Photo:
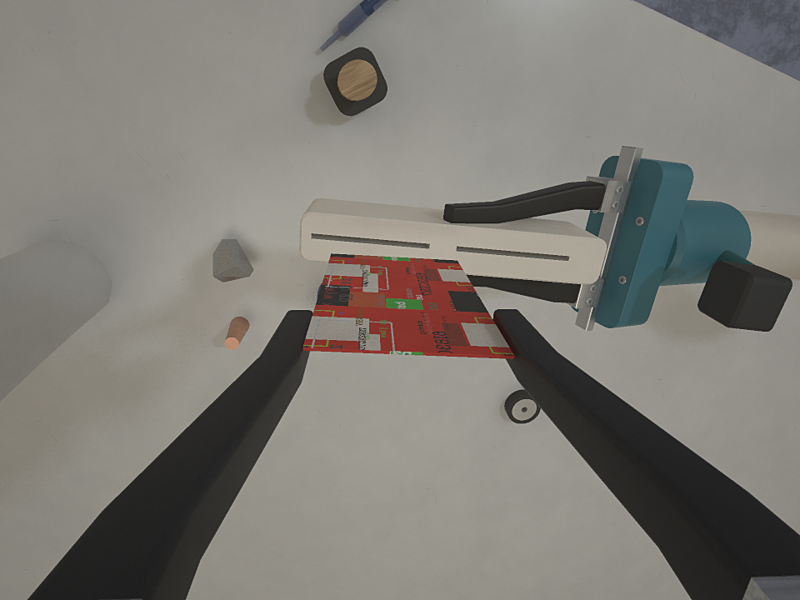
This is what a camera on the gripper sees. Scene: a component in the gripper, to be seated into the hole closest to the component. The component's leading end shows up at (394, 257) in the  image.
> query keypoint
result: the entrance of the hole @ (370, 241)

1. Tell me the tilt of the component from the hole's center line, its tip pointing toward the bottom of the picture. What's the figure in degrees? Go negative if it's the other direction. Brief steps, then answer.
Tip at (394, 257)
50 mm back along its center line: (401, 301)
If it were straight, that would be at (401, 301)
The difference has a component of 0.1 px toward the top of the picture
At about 2.85 px/mm, that's 0.1 / 2.85 = 0.0 mm
Its back end leans asin(0.0 / 50) = 0° that way
So: 0
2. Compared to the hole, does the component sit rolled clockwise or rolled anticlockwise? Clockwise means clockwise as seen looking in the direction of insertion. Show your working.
Across its tip, its midline runs from (334, 254) to (454, 261)
Matched to the hole, that would run from (334, 252) to (453, 262)
So it's rolled about 2° anticlockwise
So: anticlockwise
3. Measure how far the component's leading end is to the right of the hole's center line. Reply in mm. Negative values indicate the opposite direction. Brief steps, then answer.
Tip at (394, 257), hole at (370, 241)
Gap along the axis ≈ 21.6 mm
Pushed straight in, it lands at (392, 244)
Its miss has a component of 21.7 px to the right
Scale that way ≈ 2.13 px/mm
Offset = 21.7 / 2.13 = 10.2 mm
So: 10.2
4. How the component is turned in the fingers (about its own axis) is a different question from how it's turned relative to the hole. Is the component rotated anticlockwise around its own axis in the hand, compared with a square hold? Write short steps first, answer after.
Across its tip, its midline runs from (334, 254) to (454, 261)
Square in the fingers, that would run from (334, 257) to (454, 257)
So it's rolled about 3° clockwise
So: no
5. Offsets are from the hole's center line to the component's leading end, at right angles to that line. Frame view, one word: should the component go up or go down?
up
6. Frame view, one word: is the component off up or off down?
down
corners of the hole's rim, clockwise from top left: (311, 233), (429, 243), (429, 248), (311, 238)
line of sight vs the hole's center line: 14 degrees
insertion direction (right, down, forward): [-0.05, -0.36, 0.93]
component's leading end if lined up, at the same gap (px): (370, 253)
